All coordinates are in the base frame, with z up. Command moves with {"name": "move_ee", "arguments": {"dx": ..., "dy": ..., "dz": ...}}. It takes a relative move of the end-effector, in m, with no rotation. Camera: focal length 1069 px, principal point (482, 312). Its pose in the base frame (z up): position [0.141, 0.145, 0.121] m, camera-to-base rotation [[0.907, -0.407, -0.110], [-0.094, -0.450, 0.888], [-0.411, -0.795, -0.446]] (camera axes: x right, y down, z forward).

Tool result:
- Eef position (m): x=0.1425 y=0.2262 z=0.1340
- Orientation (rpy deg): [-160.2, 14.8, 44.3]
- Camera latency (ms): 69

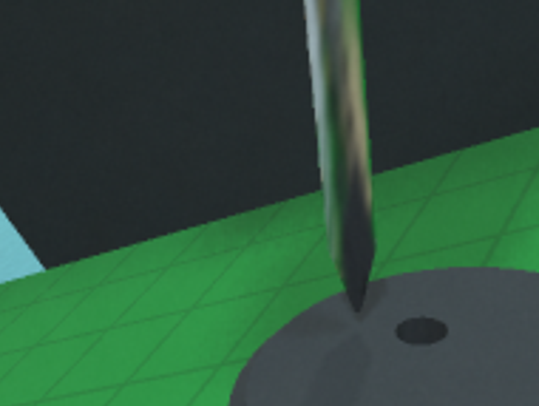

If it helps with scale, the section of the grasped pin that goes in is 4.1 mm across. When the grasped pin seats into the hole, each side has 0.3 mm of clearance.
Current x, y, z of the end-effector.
x=0.1425 y=0.2262 z=0.1340
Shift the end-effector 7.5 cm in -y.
{"name": "move_ee", "arguments": {"dx": 0.0000, "dy": -0.0750, "dz": 0.0000}}
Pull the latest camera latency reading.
69 ms
